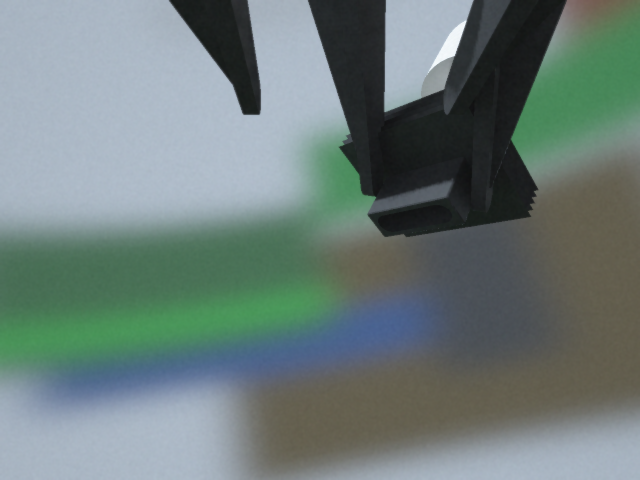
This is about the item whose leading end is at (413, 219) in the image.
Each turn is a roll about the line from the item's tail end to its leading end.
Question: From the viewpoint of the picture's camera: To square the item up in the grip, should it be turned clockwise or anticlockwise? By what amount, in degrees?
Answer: Clockwise, 25°
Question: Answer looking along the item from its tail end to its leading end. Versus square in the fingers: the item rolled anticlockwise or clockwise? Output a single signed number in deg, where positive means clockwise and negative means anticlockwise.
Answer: 25
